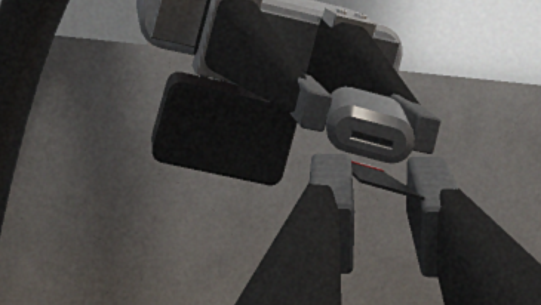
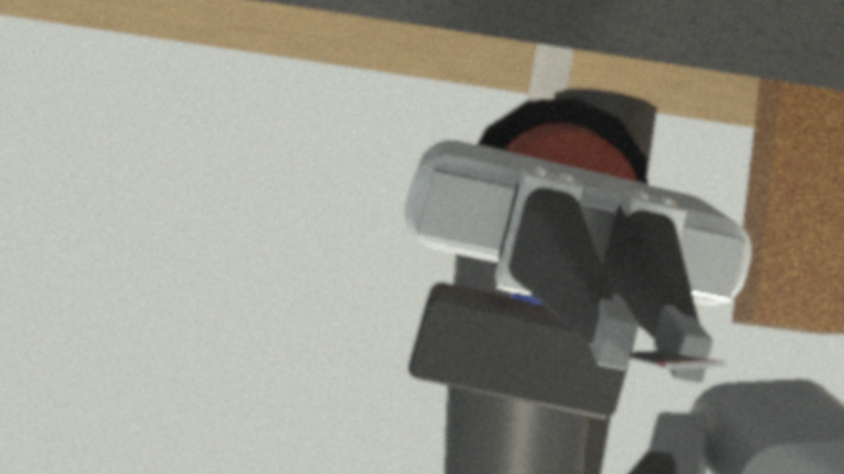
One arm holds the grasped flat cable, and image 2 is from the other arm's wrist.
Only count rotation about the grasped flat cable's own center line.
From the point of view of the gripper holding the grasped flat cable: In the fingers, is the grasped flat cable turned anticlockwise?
no
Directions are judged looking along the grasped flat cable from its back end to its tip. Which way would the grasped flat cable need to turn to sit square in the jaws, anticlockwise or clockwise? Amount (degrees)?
13.6 degrees anticlockwise
